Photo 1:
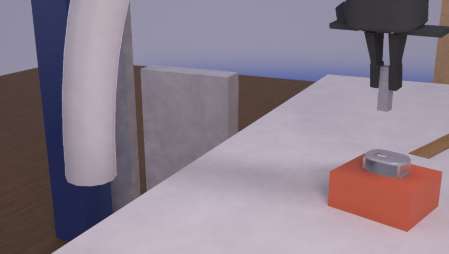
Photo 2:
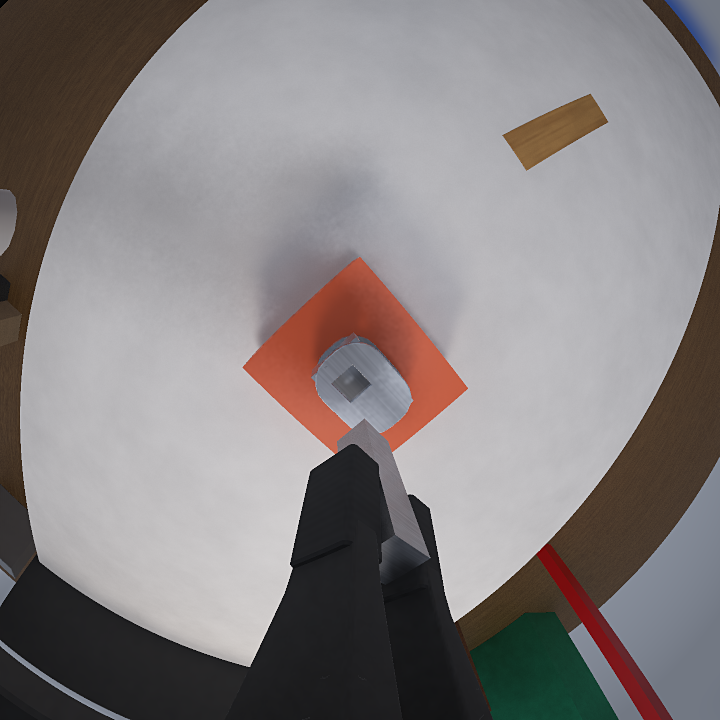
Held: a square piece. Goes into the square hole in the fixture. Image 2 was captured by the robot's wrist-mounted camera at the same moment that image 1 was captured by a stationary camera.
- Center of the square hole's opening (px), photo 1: (380, 154)
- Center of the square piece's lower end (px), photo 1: (384, 109)
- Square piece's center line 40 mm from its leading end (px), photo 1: (387, 73)
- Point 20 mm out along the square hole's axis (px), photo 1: (382, 137)
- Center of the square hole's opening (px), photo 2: (351, 384)
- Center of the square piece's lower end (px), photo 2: (362, 441)
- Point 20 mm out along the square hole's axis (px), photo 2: (355, 401)
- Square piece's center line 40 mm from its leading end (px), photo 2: (383, 536)
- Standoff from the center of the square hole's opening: 0.051 m
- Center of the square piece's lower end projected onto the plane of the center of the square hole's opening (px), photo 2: (350, 385)
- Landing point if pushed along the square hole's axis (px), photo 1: (380, 155)
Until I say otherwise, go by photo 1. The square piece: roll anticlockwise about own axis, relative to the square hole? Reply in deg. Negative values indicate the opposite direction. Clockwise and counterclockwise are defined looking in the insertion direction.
0.0
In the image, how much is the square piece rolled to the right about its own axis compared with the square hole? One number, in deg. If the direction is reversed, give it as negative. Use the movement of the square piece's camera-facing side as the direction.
0.0
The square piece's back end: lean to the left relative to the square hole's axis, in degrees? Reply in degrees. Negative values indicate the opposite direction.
0.1
